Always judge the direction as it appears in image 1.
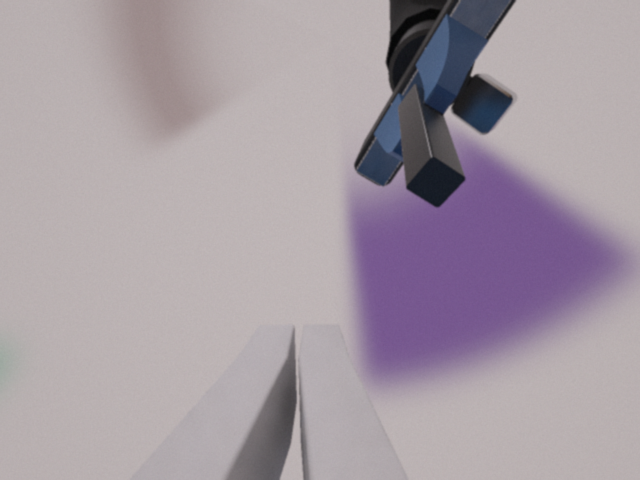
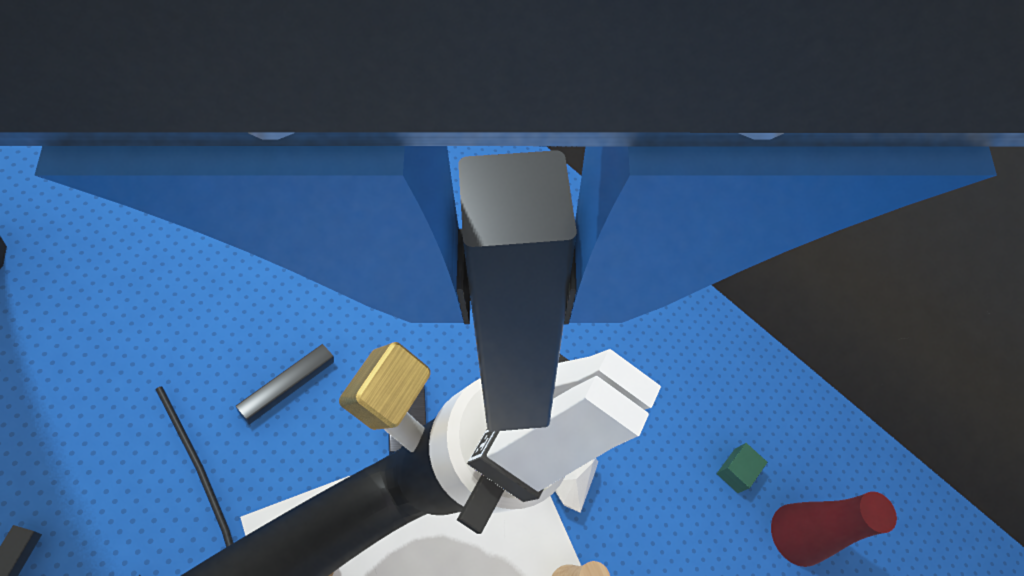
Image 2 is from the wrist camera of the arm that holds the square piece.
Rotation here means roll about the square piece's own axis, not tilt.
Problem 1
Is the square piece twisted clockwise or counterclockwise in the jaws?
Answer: clockwise
